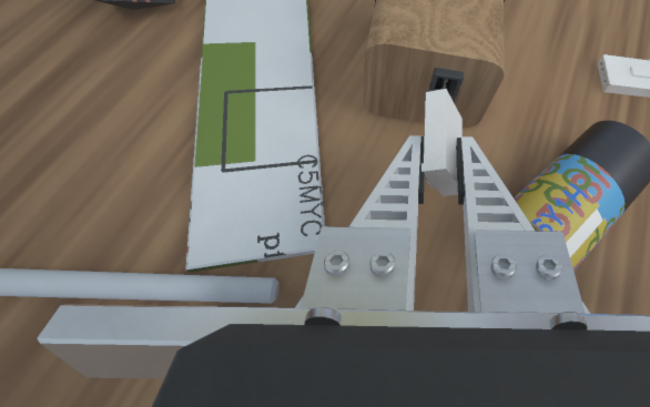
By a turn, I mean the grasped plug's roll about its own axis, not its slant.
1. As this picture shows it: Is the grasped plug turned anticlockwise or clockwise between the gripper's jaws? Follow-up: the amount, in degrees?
19.9 degrees anticlockwise
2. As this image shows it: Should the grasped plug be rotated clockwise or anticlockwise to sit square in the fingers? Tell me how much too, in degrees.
19.9 degrees clockwise
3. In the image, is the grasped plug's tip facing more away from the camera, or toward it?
Away
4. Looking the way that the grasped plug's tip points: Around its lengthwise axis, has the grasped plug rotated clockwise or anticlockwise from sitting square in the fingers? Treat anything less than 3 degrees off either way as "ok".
Anticlockwise
